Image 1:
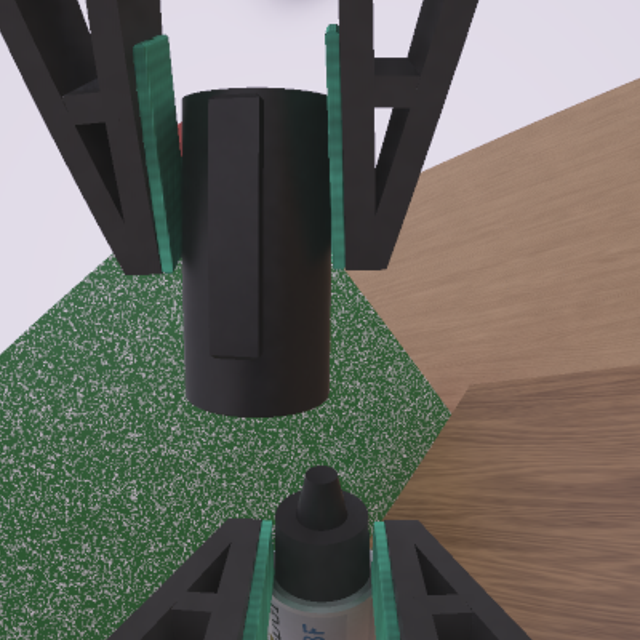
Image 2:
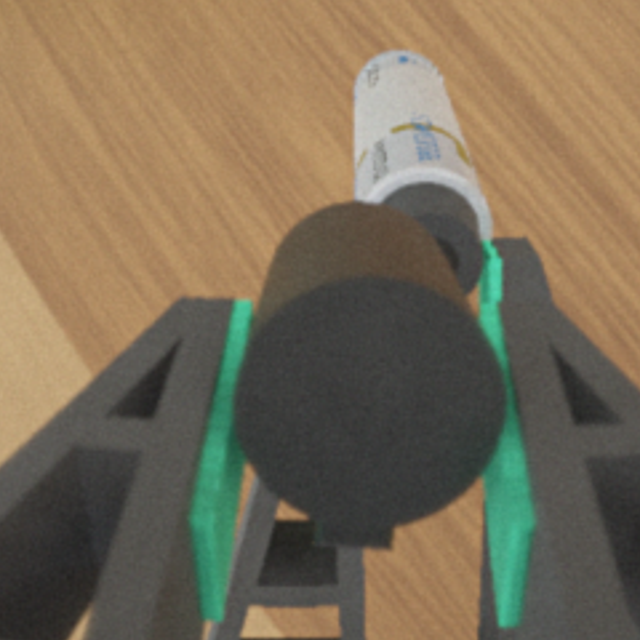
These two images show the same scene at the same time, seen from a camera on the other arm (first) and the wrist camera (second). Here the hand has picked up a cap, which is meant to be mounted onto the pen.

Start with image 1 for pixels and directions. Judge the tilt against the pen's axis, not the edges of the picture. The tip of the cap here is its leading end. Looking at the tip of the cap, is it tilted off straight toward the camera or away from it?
Toward
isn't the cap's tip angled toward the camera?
yes
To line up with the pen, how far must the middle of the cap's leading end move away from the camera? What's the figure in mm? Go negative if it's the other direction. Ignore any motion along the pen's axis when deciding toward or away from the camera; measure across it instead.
-4.7
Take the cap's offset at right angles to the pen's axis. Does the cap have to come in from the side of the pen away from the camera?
Yes
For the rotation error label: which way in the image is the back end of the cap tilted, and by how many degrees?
Right, 2°
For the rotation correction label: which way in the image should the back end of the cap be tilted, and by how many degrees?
Left, 2°
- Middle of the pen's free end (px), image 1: [321, 474]
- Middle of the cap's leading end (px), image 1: [257, 394]
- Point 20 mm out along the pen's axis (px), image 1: [319, 336]
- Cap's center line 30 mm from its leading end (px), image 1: [256, 164]
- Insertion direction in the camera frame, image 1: [0.02, 0.93, 0.37]
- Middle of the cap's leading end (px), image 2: [358, 290]
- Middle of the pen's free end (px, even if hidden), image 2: [433, 286]
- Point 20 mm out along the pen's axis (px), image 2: [447, 367]
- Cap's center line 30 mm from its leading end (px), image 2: [366, 374]
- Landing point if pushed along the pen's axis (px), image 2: [357, 255]
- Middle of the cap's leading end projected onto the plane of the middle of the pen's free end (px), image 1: [261, 457]
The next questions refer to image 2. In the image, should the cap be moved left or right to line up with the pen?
Right
